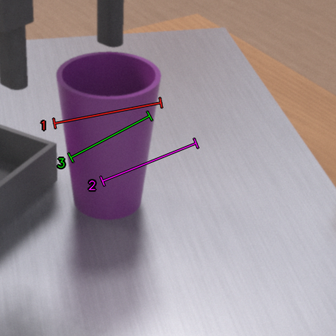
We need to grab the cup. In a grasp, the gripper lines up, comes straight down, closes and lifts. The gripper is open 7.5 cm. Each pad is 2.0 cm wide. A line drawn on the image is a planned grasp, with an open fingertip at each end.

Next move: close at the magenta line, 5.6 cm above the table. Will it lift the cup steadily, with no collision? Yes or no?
No
